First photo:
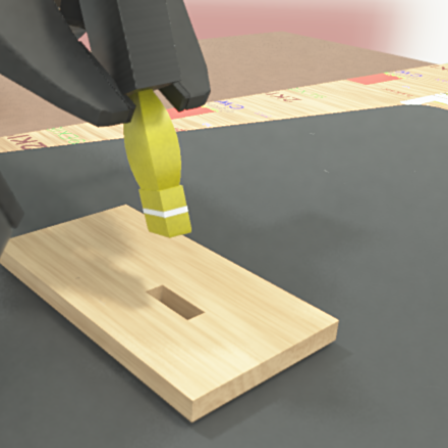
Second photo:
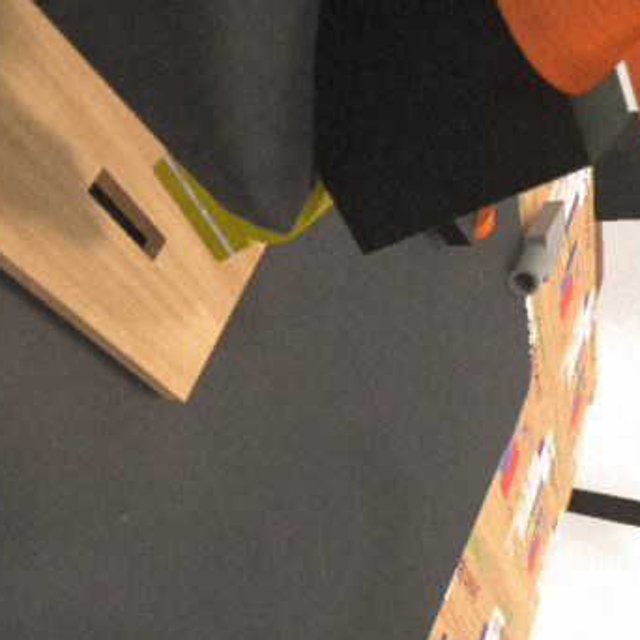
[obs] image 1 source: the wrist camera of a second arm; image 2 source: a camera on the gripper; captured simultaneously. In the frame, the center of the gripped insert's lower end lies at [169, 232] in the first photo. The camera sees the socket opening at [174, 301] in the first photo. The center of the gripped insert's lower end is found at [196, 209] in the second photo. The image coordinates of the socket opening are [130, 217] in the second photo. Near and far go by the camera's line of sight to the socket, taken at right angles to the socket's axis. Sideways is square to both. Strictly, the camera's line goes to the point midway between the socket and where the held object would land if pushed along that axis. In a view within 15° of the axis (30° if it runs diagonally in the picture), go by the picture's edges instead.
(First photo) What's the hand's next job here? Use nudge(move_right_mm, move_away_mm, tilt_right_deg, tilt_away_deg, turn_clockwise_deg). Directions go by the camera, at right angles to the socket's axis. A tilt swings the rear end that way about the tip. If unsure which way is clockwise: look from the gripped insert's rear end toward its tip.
nudge(1.6, -0.3, 13, -16, -19)

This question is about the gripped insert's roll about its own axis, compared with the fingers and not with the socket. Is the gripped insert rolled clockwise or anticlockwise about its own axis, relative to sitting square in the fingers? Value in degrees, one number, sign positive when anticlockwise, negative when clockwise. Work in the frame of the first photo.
-19

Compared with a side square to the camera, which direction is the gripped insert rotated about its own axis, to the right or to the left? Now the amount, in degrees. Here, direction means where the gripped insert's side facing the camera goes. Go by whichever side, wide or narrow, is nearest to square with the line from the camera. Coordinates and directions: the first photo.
right, 17 degrees
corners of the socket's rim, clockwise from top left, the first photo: [144, 291], [162, 284], [205, 312], [187, 320]
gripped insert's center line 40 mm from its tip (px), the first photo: [128, 44]
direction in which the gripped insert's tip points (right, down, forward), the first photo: [0.21, 0.96, 0.20]
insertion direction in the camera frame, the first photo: [-0.03, 0.88, 0.47]
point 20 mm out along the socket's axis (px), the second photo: [216, 210]
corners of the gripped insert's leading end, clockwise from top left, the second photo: [152, 171], [176, 155], [236, 244], [216, 261]
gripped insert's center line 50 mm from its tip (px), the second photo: [472, 3]
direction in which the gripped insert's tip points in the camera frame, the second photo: [-0.63, -0.01, 0.78]
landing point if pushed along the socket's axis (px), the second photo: [121, 215]
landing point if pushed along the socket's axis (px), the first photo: [167, 300]

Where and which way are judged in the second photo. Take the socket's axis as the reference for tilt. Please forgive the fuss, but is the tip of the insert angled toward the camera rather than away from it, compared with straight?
No

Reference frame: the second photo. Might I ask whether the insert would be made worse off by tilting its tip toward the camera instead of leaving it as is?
No

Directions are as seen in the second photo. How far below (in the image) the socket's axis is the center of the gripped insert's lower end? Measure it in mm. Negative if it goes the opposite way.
-0.3
